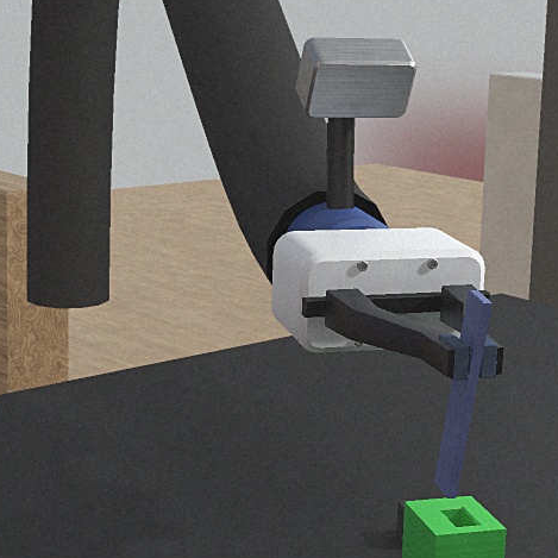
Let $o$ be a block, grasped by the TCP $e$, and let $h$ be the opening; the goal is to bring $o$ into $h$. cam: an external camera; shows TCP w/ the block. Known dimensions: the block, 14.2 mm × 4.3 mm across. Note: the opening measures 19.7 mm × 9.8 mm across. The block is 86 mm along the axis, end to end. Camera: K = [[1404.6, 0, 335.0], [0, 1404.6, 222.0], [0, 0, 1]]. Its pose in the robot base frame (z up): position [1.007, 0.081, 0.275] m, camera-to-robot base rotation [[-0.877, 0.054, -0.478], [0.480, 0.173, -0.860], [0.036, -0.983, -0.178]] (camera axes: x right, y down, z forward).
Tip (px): (444, 490)
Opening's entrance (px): (459, 516)
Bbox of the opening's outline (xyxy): [439, 506, 479, 526]
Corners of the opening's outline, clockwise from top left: (439, 508), (461, 506), (479, 524), (457, 526)
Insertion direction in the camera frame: [-0.04, 0.98, 0.18]
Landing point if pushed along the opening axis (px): (443, 521)
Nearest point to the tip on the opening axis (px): (461, 485)

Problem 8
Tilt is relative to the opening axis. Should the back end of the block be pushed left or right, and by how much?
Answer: Left, 7°

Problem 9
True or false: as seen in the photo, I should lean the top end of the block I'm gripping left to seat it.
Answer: True

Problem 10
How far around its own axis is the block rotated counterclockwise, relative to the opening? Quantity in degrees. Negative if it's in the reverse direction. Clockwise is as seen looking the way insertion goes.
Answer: 0

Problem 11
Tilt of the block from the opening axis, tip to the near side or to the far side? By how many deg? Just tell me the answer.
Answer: 5° to the far side

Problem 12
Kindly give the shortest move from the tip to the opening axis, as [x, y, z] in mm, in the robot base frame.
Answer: [-9.4, -2.1, 0.0]

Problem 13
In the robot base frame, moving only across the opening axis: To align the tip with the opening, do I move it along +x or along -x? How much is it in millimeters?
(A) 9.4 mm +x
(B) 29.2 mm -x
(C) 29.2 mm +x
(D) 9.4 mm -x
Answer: D

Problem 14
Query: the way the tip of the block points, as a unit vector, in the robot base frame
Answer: [0.05, -0.13, -0.99]

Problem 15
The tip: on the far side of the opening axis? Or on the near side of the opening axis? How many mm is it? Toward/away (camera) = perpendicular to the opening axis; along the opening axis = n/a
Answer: 7.0 mm to the near side

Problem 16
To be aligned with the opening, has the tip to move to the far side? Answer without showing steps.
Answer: Yes

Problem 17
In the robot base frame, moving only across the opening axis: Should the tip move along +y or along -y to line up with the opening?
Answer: -y
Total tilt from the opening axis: 8°
